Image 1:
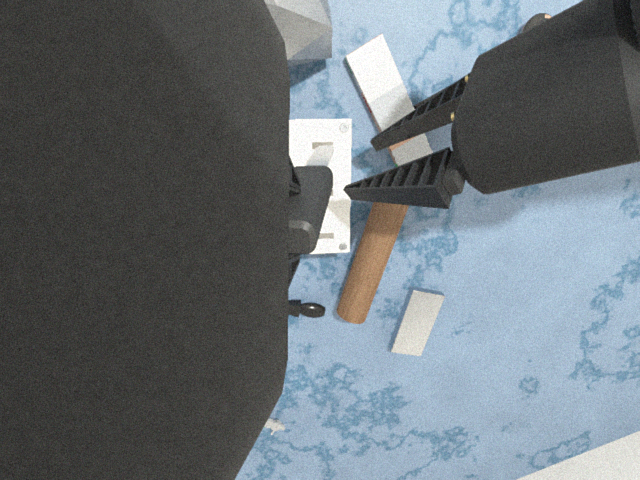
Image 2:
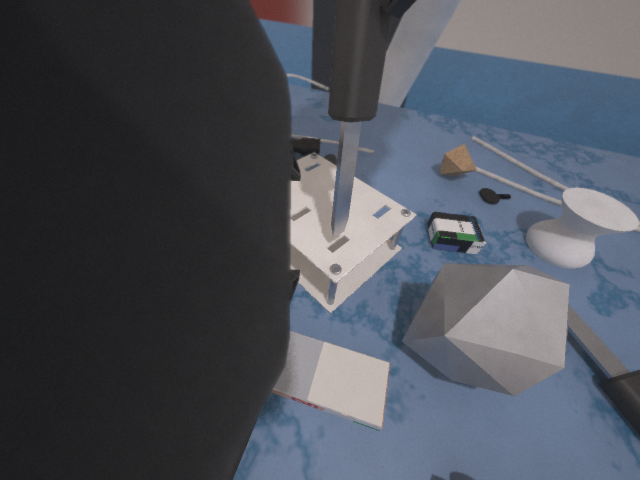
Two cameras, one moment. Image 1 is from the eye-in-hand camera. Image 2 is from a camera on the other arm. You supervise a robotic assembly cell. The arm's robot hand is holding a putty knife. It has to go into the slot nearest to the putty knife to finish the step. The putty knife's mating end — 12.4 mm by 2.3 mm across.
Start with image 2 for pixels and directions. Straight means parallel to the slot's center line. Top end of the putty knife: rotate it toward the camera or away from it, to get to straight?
Toward
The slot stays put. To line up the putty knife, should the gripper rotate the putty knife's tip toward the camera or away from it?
Rotate the tip 17.5° away from the camera.
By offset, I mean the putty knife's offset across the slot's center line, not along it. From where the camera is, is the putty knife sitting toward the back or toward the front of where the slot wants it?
front
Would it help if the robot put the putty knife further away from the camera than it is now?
Yes
